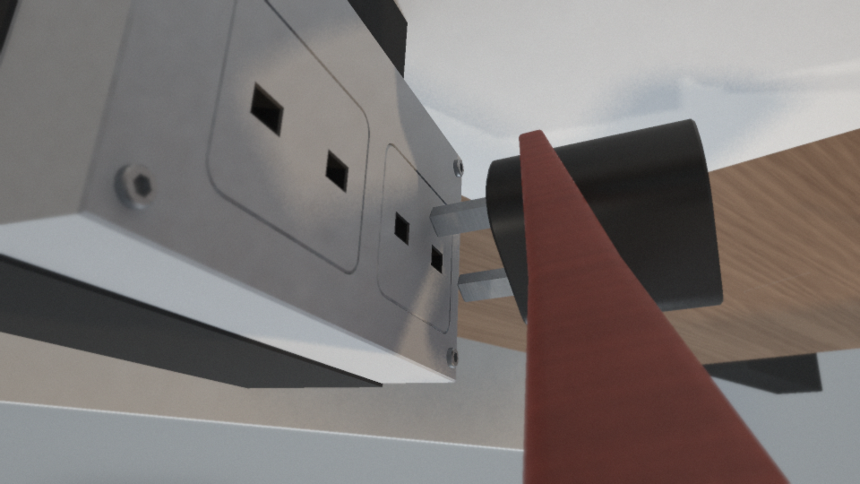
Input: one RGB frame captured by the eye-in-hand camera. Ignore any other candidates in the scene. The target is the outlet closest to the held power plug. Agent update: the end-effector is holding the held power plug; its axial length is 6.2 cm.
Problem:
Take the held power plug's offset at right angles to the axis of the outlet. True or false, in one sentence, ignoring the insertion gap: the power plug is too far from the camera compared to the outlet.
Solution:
True, it is too far from the camera.
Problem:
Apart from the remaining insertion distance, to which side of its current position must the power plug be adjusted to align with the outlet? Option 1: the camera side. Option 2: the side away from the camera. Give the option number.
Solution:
1
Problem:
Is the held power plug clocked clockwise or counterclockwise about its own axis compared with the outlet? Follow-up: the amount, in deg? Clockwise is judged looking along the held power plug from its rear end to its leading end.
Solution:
32 deg clockwise
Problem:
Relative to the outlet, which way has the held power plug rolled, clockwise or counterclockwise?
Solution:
Clockwise
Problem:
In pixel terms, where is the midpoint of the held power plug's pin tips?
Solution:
(447, 256)
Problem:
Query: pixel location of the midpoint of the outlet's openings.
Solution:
(420, 245)
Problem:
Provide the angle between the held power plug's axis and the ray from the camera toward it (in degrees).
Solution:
72
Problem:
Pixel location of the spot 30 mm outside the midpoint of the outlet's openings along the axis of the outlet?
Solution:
(545, 233)
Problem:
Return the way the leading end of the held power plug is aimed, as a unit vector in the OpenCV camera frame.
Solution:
[-0.93, 0.16, 0.34]
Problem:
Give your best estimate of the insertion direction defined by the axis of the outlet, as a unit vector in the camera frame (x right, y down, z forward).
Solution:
[-0.93, 0.09, 0.36]
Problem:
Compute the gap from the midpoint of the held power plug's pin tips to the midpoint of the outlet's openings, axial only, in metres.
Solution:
0.0026
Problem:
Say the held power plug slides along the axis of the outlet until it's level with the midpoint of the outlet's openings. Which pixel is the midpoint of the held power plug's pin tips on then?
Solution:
(438, 257)
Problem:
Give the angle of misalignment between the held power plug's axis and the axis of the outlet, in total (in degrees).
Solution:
4
